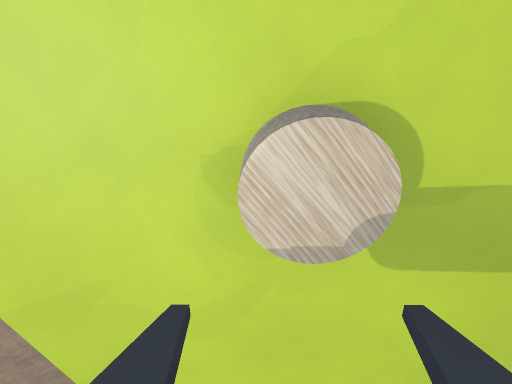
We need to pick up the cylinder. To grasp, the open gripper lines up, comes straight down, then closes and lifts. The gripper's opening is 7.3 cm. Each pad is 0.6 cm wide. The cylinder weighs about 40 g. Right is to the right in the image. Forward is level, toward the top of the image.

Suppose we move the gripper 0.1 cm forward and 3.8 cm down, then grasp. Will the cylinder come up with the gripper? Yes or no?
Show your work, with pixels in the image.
Open fingertips: [207, 243] and [371, 243]
Their height above the table: 1.2 cm
Way in: clear.
The fingers overlap it by 1.0 cm from their tips.
They only catch its edge, so the first finger pushes it aside.
Answer: No

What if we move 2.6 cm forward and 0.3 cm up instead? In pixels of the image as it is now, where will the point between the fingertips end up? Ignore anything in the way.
[300, 253]

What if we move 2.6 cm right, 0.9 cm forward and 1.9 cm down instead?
[359, 257]

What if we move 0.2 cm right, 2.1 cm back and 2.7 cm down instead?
[291, 299]

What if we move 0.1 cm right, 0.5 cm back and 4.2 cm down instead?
[288, 249]

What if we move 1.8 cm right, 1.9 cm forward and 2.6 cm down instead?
[338, 222]

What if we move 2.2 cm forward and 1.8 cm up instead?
[305, 298]
